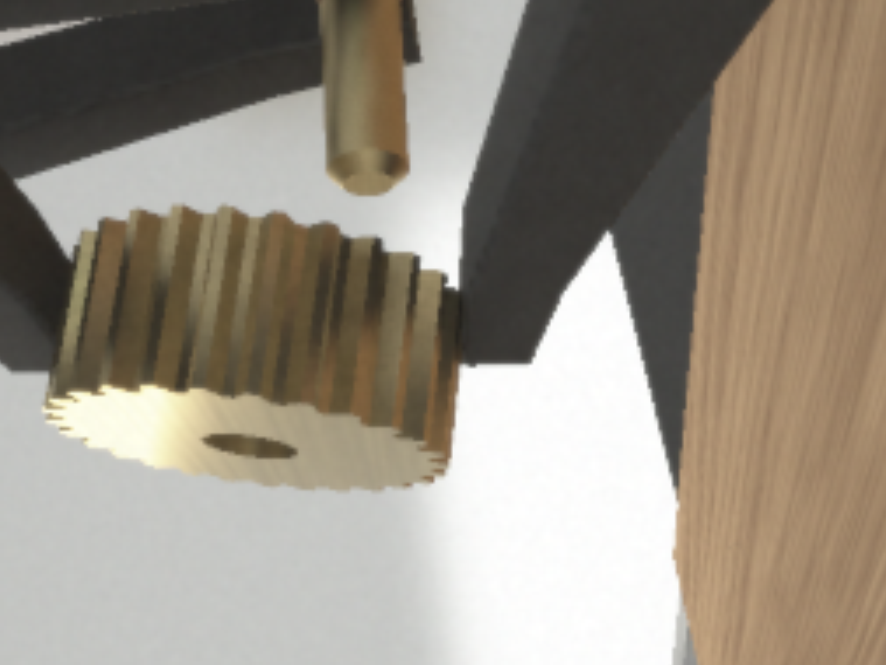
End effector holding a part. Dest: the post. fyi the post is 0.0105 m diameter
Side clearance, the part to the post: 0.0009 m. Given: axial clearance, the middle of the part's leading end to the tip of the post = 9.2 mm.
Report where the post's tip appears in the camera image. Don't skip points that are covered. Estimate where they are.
(368, 184)
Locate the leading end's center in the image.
(273, 289)
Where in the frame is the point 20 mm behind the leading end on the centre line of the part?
(251, 436)
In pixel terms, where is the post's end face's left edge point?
(342, 185)
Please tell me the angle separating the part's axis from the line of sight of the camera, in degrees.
70.3°
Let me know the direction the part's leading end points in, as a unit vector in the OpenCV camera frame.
[0.11, -0.97, 0.23]
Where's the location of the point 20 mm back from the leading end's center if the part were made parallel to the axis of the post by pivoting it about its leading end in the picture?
(277, 435)
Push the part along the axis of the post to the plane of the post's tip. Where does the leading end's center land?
(271, 225)
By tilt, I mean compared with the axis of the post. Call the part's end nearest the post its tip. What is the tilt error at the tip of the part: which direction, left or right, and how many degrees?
Right, 9.3°
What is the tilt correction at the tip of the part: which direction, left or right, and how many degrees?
Left, 9.3°
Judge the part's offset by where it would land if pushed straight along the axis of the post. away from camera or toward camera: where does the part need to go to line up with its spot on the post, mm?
toward camera, 10.8 mm
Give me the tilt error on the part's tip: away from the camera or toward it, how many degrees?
Toward the camera, 2.9°
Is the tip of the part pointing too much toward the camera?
Yes
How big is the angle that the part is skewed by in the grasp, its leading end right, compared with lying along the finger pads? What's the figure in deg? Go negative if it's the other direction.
7.2
